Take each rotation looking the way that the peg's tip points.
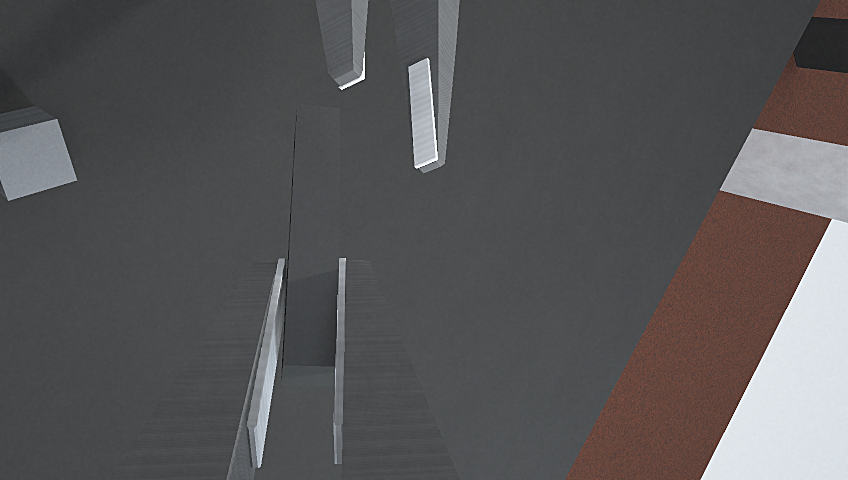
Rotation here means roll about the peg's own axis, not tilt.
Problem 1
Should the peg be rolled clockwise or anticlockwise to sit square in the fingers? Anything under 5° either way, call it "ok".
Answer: Anticlockwise
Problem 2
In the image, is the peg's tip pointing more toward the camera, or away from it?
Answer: Away
